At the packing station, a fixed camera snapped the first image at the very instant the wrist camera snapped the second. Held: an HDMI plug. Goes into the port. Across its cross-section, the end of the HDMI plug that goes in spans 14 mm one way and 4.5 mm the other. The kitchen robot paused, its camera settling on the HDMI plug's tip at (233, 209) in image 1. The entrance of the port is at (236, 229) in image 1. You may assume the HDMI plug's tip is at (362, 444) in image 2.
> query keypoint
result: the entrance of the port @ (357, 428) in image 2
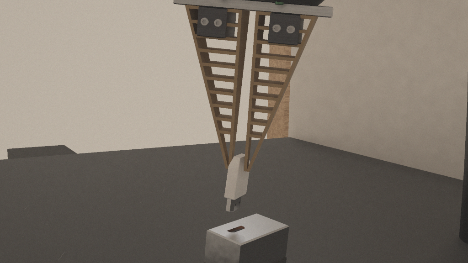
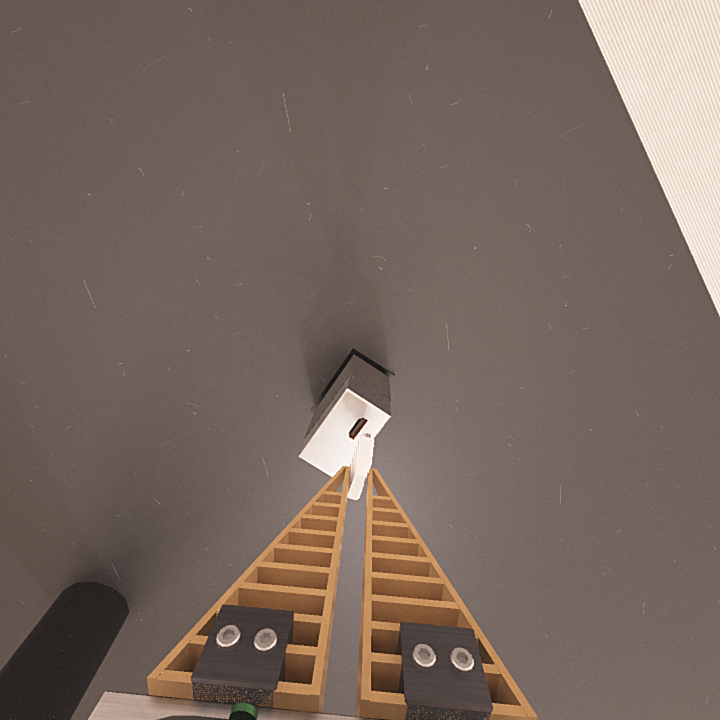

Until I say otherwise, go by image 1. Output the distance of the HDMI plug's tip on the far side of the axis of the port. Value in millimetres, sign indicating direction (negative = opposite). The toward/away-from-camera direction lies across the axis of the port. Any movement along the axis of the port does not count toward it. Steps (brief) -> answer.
Image 1: tip at (233, 209), port at (236, 229)
Image 2: tip at (362, 444), port at (357, 428)
Let g be the gap along the axis, d the offset away from image 1's camera, and s the offset to the right in image 1
s ≈ -3.3 mm
In image 1 it looks 12.5 mm out along the axis: 0.93 g + 0.37 d = 12.5
In image 2 it looks 7.8 mm out along the axis: 0.45 g + 0.88 d + 0.18 s = 7.8
Solving: g = 12.1 mm, d = 3.3 mm
So: 3.3

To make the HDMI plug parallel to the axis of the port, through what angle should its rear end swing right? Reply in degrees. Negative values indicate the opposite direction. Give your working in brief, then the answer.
Tip at (233, 209)
30 mm back along its center line: (239, 163)
If it were straight, that would be at (237, 163)
The difference has a component of 2.2 px right
At about 1.59 px/mm, that's 2.2 / 1.59 = 1.4 mm
Its rear end leans asin(1.4 / 30) = 3° that way, so its tip points left
So: -3

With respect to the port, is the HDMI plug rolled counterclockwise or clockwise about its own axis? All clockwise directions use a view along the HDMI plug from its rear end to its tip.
counterclockwise
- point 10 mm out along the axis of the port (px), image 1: (238, 214)
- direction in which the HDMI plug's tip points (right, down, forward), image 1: [-0.13, 0.97, 0.18]
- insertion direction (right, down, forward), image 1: [-0.09, 0.97, 0.21]
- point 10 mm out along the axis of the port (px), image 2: (356, 436)
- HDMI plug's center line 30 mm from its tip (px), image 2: (357, 479)
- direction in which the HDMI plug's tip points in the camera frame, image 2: [0.09, -0.31, 0.95]
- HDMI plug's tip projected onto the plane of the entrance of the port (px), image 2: (363, 433)
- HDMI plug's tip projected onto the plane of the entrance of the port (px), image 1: (231, 226)

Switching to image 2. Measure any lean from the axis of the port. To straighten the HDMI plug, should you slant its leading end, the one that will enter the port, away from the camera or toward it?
away

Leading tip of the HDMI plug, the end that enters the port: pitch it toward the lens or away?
Away
